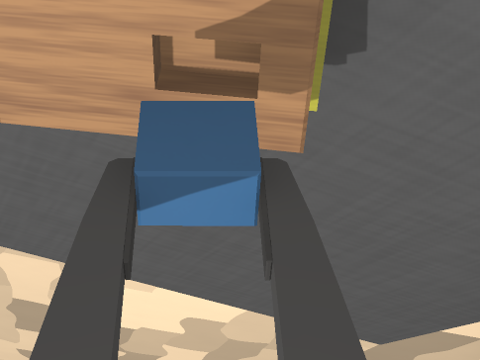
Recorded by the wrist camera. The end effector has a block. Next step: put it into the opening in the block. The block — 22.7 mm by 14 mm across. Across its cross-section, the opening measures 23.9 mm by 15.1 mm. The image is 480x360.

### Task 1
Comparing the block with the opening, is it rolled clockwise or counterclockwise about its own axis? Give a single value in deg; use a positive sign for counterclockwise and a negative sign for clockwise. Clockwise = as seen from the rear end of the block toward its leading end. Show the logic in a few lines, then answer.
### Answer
Across its leading end, its midline runs from (145, 126) to (249, 126)
Matched to the opening, that would run from (145, 126) to (249, 126)
So it's rolled about 0°
So: 0
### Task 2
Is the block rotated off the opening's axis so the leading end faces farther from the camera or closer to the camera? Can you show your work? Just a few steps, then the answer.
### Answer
If it were straight, the block would be seen about 42° from end-on
It's seen about 38° from end-on
Its rear end leans 42 - 38 = 4° closer to the camera, so its leading end points farther from the camera
So: farther
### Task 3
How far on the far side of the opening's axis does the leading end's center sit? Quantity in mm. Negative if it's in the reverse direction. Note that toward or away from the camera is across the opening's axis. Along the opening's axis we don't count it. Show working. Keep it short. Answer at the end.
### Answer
Leading end at (197, 126), opening at (205, 67)
Gap along the axis ≈ 18.0 mm
Pushed straight in, it lands at (209, 74)
Its miss has a component of 5.9 px farther from the camera
Scale that way ≈ 3.58 px/mm
Offset = 5.9 / 3.58 = 1.6 mm
So: +1.6
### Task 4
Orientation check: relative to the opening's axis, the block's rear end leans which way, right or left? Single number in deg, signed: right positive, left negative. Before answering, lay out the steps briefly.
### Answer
Leading end at (197, 126)
20 mm back along its center line: (197, 192)
If it were straight, that would be at (181, 195)
The difference has a component of 15.1 px right
At about 5.34 px/mm, that's 15.1 / 5.34 = 2.8 mm
Its rear end leans asin(2.8 / 20) = 8° that way, so its leading end points left
So: +8
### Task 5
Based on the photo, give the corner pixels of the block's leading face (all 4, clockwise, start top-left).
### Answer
(144, 101), (250, 101), (247, 149), (147, 149)
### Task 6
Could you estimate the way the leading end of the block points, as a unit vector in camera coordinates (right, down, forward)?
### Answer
[0.01, -0.66, 0.75]
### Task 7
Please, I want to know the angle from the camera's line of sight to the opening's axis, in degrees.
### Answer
37 degrees
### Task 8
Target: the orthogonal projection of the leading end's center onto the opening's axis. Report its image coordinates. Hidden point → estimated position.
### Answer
(193, 119)
